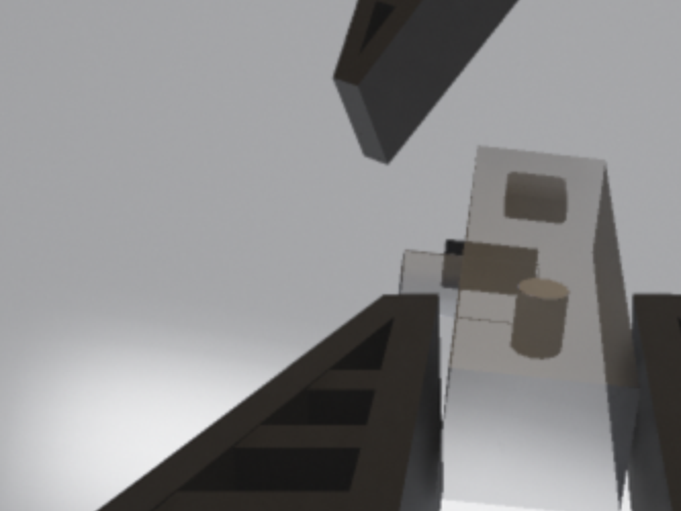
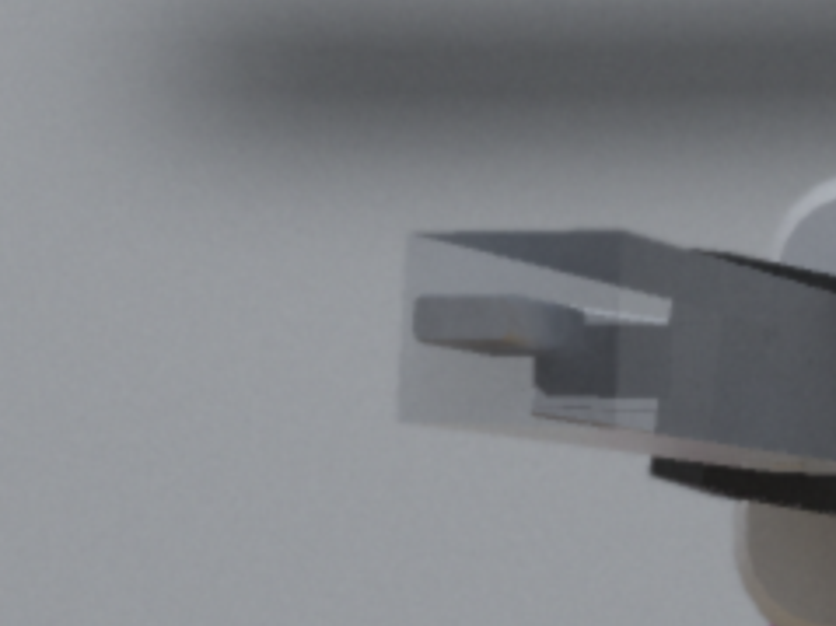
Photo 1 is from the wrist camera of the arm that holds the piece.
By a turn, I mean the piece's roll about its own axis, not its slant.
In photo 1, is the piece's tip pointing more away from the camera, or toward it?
away
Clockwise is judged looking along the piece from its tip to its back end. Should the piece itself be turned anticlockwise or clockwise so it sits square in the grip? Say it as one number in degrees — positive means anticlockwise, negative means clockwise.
-7
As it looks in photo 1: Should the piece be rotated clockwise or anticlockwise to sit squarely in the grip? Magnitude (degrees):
7 degrees anticlockwise
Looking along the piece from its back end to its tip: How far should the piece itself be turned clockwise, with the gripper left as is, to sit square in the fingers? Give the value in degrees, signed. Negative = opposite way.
-7
